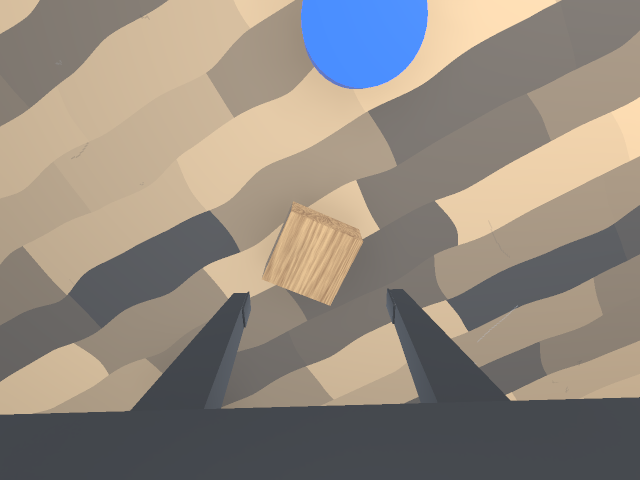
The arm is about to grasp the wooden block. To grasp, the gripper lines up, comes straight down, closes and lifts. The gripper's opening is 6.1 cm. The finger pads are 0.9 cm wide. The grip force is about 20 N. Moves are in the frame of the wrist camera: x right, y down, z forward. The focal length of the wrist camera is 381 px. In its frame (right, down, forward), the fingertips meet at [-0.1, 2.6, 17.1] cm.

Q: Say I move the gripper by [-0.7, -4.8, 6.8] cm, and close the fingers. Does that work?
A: No

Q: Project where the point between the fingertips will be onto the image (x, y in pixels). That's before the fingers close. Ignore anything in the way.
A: [308, 204]

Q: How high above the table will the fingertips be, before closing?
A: 1.6 cm
